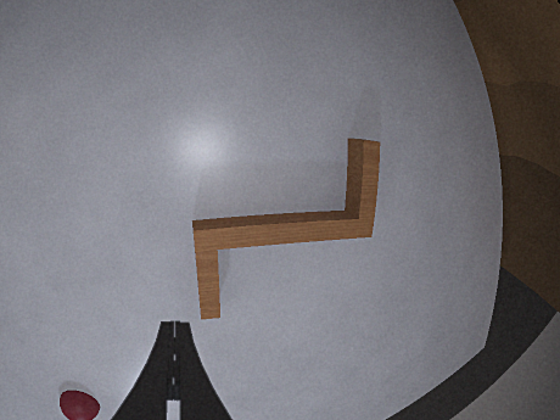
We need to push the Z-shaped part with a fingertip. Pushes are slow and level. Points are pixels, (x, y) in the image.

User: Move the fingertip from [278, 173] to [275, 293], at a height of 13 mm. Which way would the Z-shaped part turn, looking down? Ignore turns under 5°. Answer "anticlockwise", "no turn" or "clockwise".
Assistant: anticlockwise
